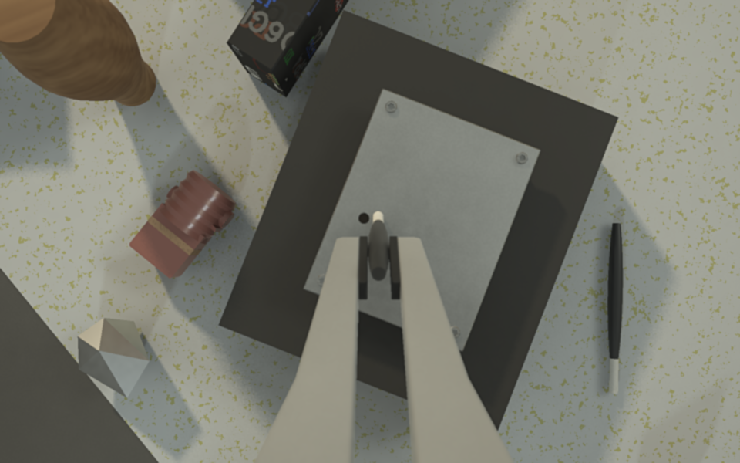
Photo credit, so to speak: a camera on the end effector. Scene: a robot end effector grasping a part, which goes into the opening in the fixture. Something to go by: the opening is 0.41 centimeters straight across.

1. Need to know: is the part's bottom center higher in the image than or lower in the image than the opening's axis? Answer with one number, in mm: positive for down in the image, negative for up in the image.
-1
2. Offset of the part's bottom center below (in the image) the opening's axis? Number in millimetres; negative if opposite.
-1
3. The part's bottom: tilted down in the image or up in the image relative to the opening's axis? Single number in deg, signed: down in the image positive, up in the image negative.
-13
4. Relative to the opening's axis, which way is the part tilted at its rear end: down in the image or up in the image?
Down
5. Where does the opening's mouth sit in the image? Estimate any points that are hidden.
[363, 218]
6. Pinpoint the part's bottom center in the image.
[378, 216]
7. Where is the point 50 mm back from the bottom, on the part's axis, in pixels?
[378, 249]
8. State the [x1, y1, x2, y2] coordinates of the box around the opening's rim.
[358, 212, 369, 223]
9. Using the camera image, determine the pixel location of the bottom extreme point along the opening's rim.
[363, 223]
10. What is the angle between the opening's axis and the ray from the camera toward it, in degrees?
3°
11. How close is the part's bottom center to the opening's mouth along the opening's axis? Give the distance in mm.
Can't tell exactly from nearly end-on: about 0 to 15 mm. A look from the side would help.
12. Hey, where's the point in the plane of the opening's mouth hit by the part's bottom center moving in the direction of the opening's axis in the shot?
[378, 216]
